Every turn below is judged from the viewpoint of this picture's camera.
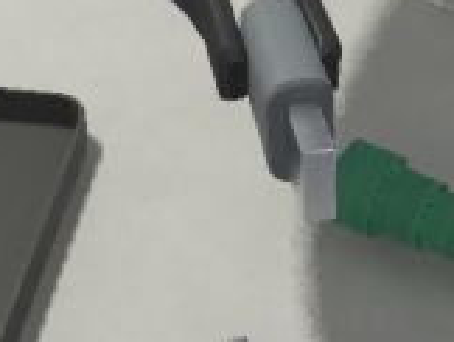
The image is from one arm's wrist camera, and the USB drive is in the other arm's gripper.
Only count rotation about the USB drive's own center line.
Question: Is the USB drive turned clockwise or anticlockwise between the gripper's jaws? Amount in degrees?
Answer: anticlockwise, 4.3°
